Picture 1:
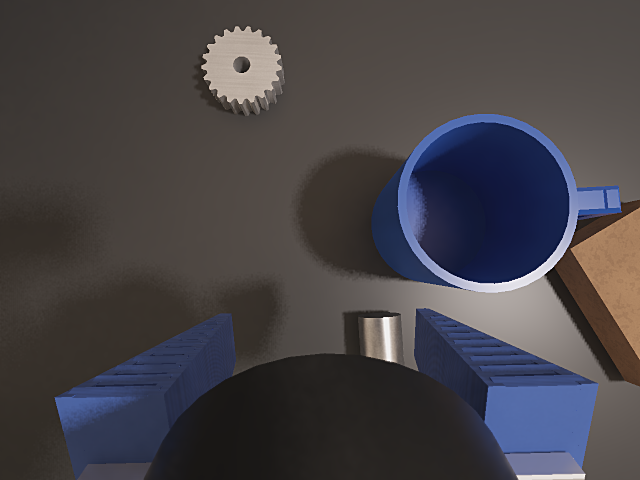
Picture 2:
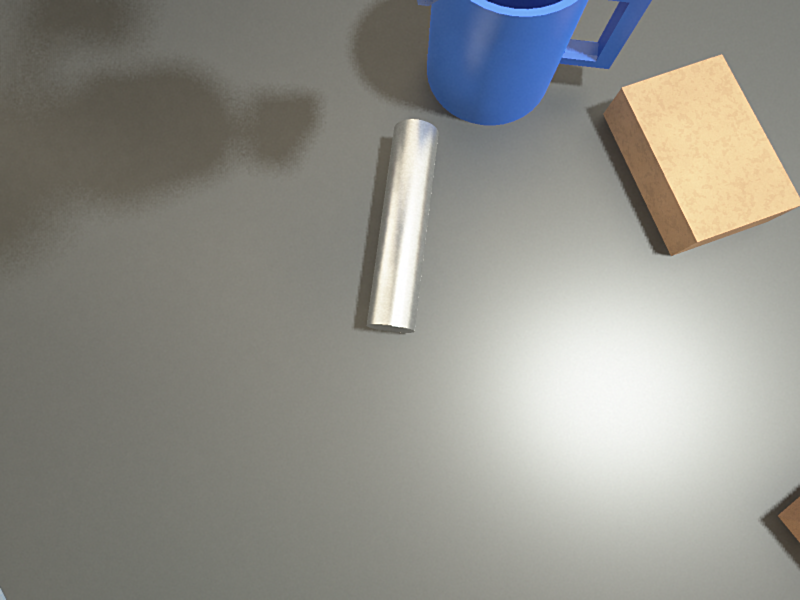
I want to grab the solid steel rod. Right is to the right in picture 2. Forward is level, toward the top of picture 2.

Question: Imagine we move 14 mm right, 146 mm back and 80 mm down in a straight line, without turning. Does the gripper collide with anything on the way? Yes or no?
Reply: No
